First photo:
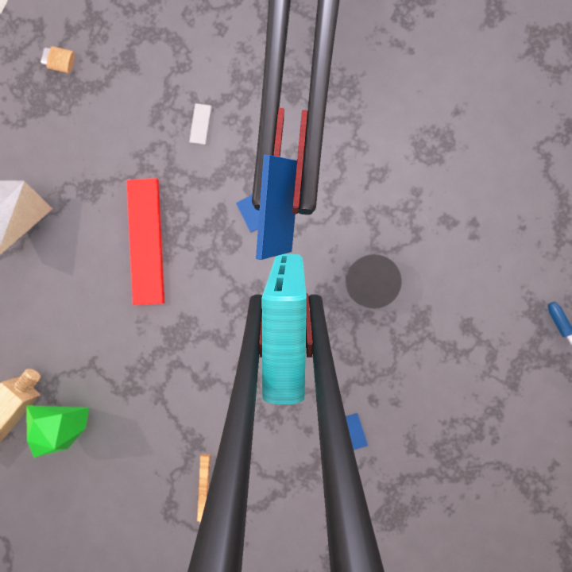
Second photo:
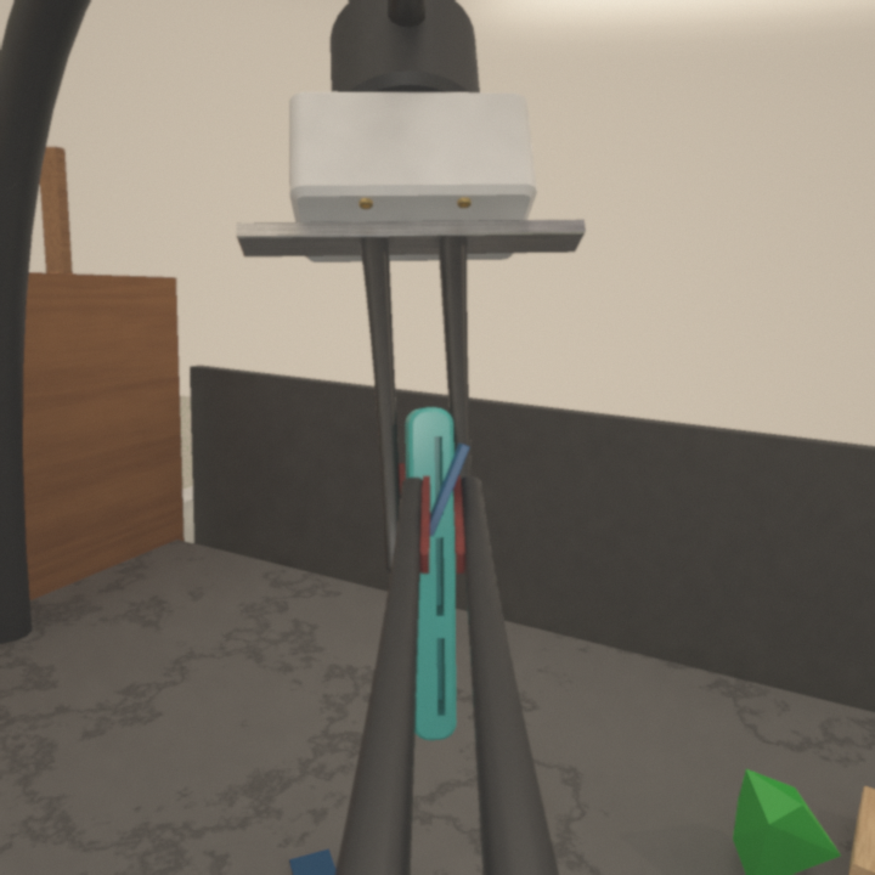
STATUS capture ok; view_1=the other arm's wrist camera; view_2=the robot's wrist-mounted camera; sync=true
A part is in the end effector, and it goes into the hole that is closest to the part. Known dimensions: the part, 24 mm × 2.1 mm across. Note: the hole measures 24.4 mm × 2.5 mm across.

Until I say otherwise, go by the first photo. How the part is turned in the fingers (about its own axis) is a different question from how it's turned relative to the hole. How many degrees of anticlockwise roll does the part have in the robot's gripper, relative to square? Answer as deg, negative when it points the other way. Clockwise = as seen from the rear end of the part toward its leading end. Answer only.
-23
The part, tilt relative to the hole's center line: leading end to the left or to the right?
left
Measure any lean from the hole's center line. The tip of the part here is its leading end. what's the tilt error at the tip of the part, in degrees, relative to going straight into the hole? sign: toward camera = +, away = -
-2°
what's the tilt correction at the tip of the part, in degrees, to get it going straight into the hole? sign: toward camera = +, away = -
+2°
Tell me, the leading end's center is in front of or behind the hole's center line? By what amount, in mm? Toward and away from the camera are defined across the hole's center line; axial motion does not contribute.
1.1 mm behind
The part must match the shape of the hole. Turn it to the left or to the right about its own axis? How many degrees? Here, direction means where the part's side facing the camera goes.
23° right
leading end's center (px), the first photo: (275, 255)
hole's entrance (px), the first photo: (279, 283)
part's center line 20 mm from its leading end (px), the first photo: (280, 195)
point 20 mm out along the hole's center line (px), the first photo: (279, 224)
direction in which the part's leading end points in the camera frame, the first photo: [-0.09, 0.97, 0.22]
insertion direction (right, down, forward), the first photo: [-0.01, 0.98, 0.19]
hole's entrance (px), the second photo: (438, 475)
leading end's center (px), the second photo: (446, 482)
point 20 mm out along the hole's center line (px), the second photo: (444, 481)
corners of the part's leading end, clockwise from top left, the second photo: (458, 442), (465, 445), (434, 521), (428, 518)
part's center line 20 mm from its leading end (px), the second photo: (447, 486)
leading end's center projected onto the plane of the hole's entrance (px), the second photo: (443, 479)
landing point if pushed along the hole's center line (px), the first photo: (274, 283)
